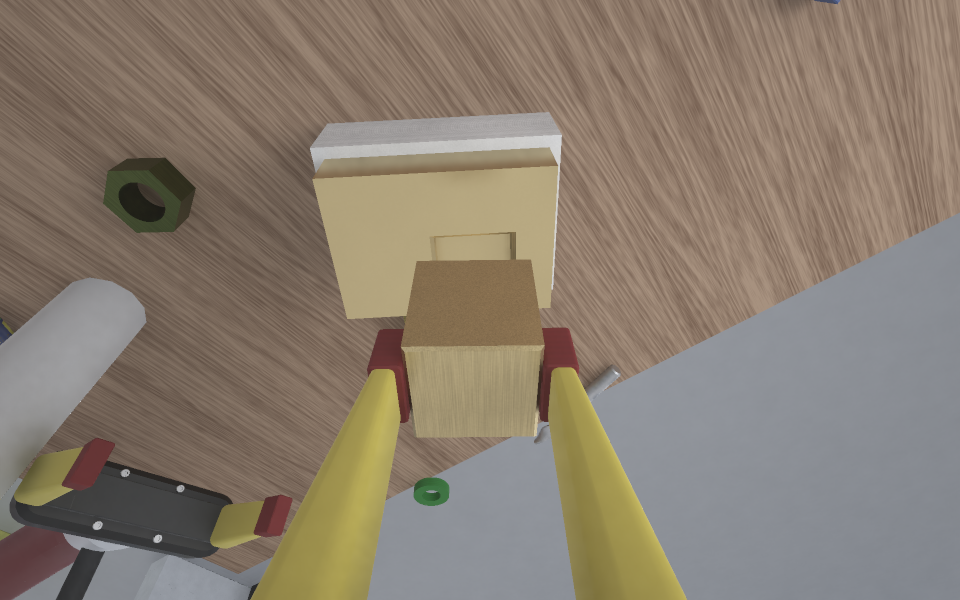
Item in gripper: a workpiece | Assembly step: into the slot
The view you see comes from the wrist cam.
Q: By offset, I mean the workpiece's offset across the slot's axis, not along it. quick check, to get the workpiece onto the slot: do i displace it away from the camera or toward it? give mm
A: away from the camera, 41 mm

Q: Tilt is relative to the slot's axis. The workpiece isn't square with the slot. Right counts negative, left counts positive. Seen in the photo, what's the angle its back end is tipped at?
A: 2°
